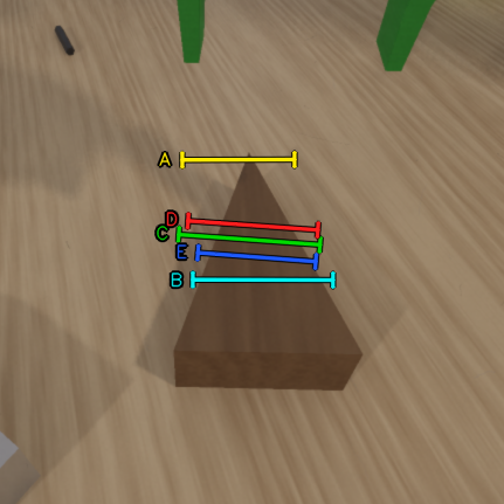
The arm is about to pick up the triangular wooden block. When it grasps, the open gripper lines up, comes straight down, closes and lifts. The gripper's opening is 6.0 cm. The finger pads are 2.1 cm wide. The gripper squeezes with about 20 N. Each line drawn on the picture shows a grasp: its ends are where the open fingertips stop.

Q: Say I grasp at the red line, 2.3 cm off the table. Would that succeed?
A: Yes.
